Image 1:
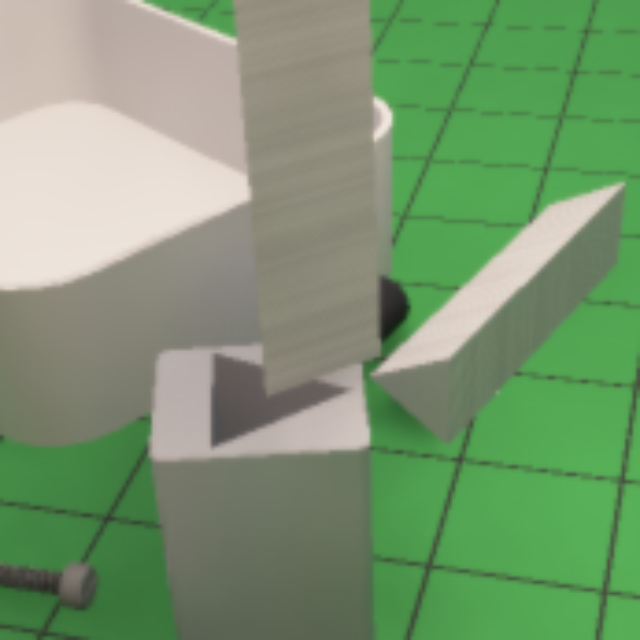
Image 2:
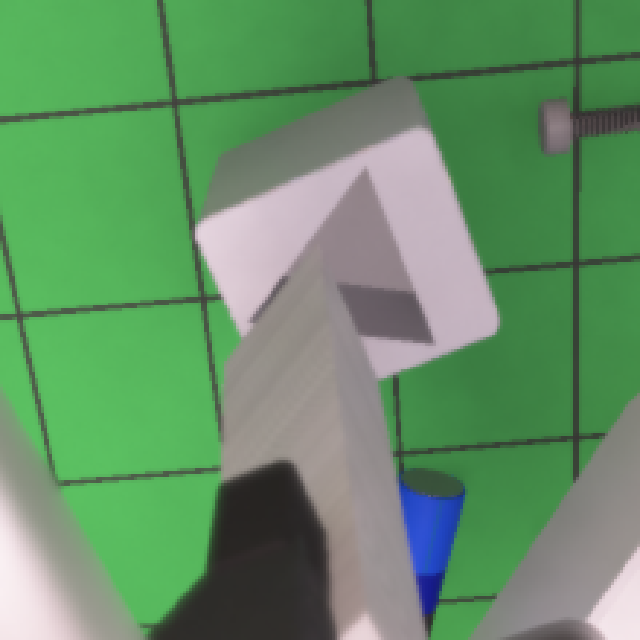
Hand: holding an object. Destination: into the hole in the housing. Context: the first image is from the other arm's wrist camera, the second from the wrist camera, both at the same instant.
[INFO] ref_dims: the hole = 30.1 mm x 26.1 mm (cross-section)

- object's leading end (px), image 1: (303, 361)
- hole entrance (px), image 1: (258, 395)
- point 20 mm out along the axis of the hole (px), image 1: (250, 301)
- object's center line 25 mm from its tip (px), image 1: (295, 232)
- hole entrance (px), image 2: (349, 280)
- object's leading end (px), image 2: (306, 329)
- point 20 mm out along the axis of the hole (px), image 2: (352, 320)
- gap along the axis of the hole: 4.8 mm
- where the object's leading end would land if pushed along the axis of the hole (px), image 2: (306, 319)
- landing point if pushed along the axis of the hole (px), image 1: (304, 382)
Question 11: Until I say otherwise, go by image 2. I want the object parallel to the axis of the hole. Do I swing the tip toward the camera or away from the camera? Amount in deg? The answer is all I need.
6° away
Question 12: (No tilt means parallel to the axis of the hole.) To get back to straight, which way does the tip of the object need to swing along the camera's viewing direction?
Away from the camera
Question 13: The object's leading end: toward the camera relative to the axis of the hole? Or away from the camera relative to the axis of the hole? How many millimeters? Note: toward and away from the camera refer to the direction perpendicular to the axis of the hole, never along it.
6.2 mm away
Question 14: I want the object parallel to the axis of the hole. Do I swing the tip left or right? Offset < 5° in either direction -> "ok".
ok
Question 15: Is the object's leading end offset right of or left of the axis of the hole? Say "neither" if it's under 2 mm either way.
left
